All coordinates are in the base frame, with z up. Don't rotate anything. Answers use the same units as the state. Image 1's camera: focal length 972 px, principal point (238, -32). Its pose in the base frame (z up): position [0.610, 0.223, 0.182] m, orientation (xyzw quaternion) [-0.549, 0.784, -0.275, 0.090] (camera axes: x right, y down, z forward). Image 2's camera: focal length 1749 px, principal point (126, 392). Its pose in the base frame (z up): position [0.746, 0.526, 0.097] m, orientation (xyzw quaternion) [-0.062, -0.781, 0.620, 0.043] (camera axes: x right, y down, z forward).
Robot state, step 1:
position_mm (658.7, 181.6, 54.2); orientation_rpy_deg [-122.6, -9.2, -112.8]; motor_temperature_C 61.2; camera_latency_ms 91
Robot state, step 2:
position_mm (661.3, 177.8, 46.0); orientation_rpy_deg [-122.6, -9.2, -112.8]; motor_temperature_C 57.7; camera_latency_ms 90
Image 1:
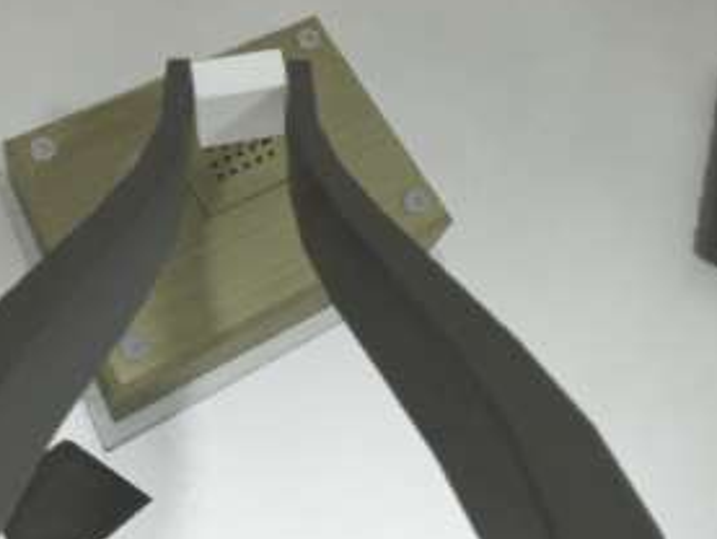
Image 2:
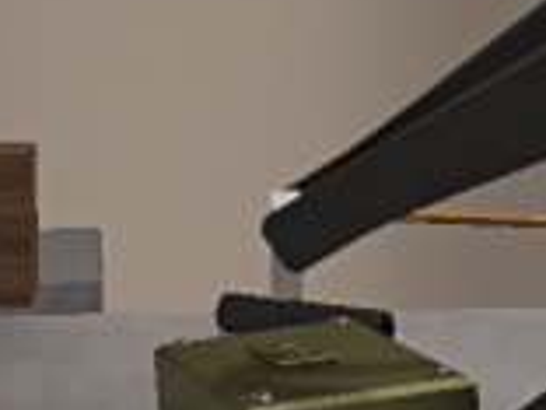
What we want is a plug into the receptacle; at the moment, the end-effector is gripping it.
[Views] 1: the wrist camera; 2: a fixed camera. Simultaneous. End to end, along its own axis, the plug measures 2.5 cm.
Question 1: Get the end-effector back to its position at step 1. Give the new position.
(658.7, 181.6, 54.2)

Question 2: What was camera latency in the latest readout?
90 ms
